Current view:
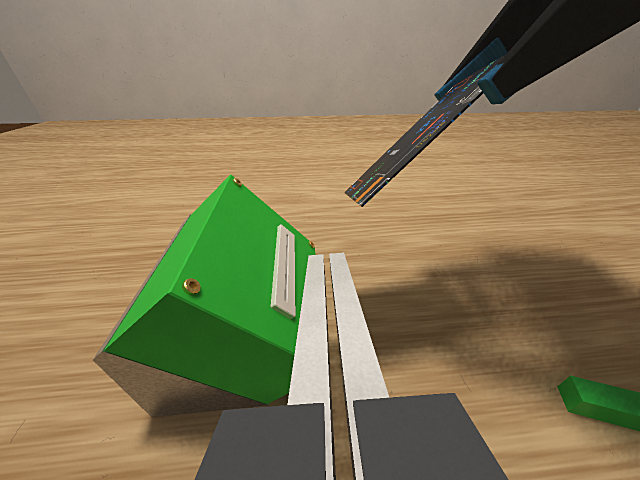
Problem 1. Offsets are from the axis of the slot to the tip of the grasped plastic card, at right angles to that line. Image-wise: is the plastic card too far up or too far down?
Too far up
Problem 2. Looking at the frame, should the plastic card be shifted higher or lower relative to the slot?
Lower
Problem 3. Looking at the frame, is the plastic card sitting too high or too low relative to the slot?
Too high
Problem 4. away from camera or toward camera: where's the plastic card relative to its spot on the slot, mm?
away from camera, 2.7 mm
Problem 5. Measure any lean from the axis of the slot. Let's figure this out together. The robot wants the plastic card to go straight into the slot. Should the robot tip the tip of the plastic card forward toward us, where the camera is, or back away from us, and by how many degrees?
Back away from us, 10 degrees.
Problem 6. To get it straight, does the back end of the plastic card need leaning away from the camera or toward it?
Toward the camera
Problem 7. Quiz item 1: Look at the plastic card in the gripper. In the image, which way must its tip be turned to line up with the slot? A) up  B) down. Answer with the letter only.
A
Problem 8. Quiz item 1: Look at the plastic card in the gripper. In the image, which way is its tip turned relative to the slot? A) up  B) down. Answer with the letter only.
B
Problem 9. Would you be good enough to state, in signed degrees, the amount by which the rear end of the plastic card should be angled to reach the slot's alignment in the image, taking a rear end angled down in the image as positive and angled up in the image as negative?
+6°
